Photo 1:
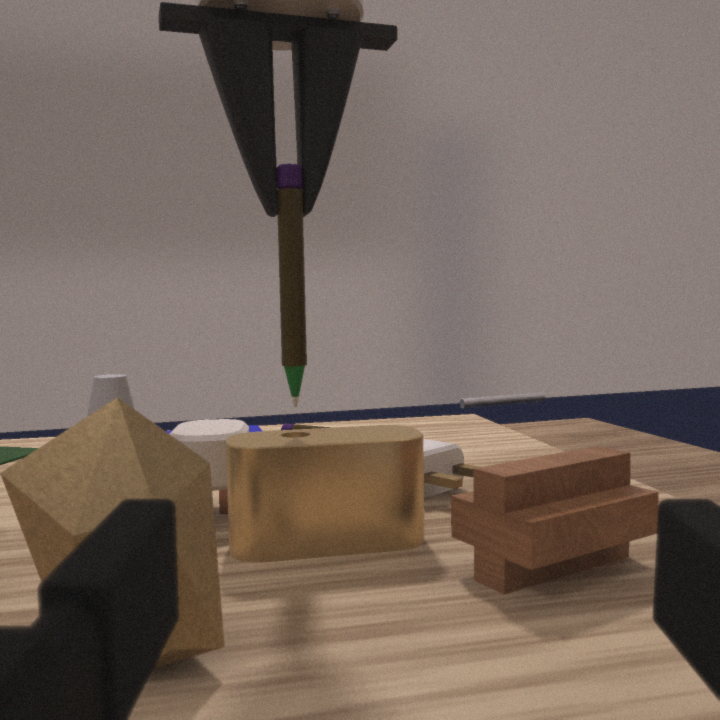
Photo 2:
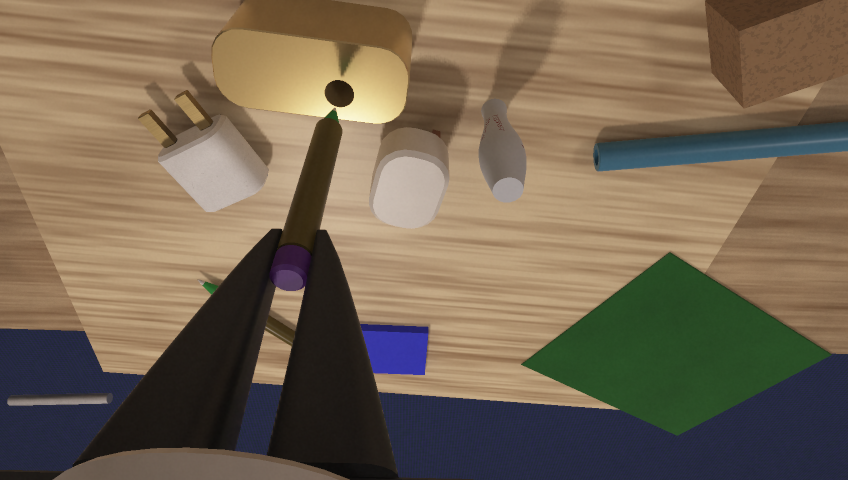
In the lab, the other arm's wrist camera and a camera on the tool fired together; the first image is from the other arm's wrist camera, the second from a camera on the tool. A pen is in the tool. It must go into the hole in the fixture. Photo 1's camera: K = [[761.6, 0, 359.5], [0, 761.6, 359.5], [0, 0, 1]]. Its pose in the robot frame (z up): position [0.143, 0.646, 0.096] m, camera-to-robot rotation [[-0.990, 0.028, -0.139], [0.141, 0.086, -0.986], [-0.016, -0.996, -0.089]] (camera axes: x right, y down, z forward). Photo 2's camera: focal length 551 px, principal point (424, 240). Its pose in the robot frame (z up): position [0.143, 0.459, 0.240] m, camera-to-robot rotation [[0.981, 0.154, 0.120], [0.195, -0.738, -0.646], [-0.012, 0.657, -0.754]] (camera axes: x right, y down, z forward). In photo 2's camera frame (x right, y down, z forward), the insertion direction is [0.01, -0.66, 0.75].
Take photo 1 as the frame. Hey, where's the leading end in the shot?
(295, 406)
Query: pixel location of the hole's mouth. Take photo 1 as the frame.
(295, 434)
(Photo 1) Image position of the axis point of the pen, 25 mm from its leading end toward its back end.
(293, 341)
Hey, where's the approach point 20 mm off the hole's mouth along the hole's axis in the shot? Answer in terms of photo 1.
(294, 382)
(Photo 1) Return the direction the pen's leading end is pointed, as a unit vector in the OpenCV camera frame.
[0.02, 1.00, 0.09]
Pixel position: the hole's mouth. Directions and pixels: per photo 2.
(339, 93)
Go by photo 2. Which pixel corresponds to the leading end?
(334, 108)
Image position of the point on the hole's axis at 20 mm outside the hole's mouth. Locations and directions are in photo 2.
(332, 119)
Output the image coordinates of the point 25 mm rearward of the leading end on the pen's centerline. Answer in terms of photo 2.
(325, 143)
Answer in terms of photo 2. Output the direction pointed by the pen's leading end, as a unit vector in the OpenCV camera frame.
[0.01, -0.66, 0.75]
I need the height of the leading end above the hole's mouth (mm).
10.7 mm
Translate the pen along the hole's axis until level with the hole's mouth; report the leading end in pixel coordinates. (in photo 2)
(338, 95)
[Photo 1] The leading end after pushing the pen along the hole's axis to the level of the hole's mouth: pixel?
(296, 434)
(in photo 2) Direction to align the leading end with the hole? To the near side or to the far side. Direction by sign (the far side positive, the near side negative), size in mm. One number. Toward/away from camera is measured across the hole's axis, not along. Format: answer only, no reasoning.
-0.8
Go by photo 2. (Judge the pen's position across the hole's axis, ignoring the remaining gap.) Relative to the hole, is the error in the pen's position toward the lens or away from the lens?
Away from the lens
